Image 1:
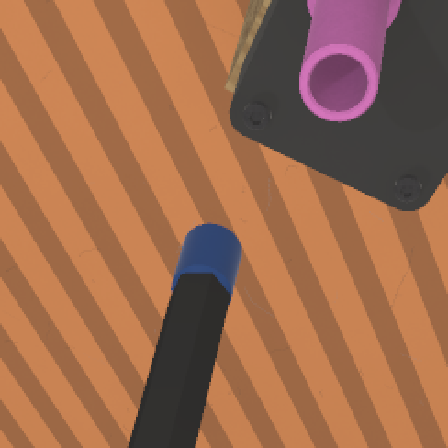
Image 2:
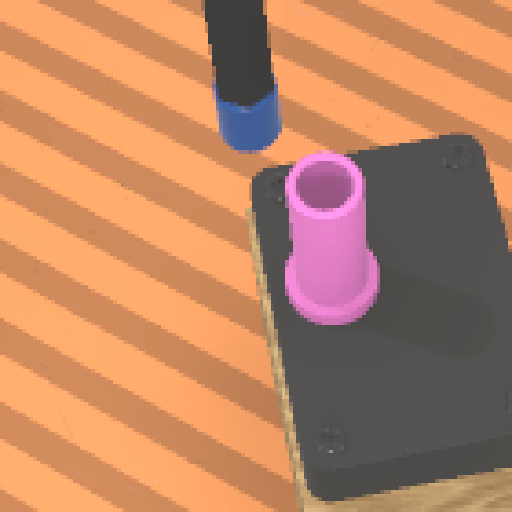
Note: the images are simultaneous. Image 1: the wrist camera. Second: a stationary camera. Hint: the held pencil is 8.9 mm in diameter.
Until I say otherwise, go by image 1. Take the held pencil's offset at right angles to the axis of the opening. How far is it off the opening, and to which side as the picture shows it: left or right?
13.8 mm to the left
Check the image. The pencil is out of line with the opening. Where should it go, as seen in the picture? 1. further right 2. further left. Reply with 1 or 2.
1
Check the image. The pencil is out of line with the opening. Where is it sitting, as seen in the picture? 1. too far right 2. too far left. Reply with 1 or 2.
2
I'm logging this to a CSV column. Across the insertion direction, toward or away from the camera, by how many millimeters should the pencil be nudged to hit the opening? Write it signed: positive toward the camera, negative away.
8.4
